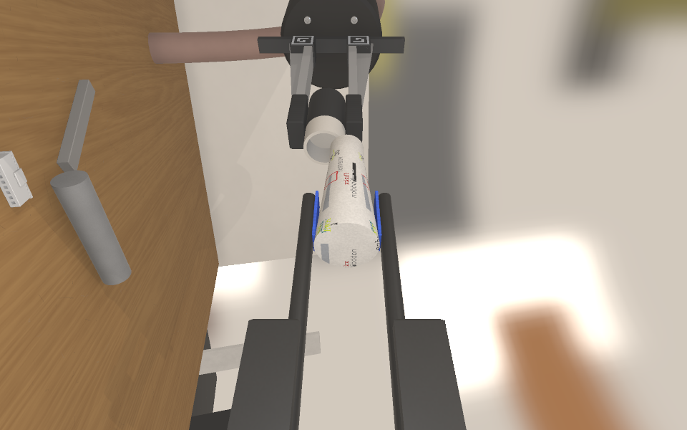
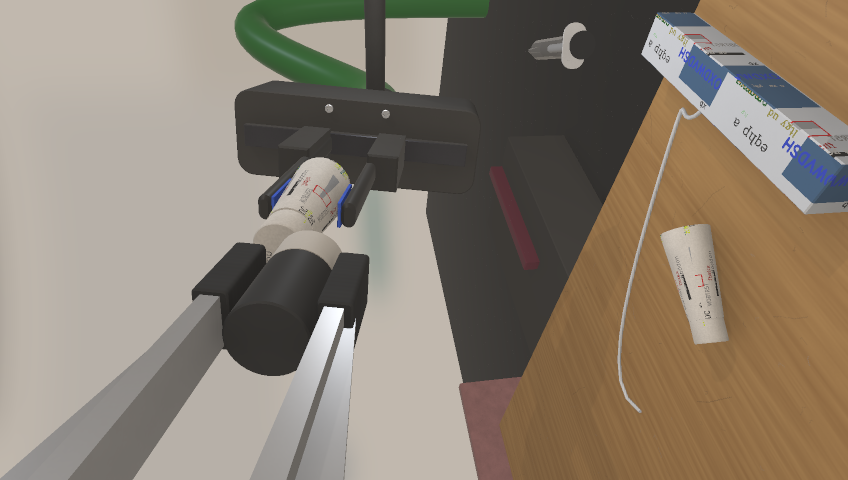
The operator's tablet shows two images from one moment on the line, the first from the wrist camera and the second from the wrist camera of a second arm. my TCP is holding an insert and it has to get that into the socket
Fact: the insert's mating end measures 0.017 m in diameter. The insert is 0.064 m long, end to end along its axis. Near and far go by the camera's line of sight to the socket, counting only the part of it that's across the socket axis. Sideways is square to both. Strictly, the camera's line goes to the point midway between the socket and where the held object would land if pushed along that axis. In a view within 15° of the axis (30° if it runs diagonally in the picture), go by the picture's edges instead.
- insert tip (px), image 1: (346, 147)
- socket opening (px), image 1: (324, 148)
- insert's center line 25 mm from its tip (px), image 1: (346, 180)
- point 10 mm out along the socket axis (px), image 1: (323, 160)
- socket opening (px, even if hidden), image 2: (311, 261)
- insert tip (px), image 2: (277, 247)
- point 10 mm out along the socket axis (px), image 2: (318, 248)
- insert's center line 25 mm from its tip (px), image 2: (298, 219)
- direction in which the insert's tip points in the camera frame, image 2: [-0.04, 0.40, -0.92]
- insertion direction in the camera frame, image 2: [-0.04, 0.40, -0.92]
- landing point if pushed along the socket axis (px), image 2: (274, 251)
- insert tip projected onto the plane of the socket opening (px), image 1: (346, 144)
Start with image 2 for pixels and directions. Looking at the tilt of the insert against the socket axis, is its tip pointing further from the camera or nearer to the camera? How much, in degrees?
0 degrees
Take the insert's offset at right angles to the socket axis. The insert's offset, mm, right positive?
-11 mm
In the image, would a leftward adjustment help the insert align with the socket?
No
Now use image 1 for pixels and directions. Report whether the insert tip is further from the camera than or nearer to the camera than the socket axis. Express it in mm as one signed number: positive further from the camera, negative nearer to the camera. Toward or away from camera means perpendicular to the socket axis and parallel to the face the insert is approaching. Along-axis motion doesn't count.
-3
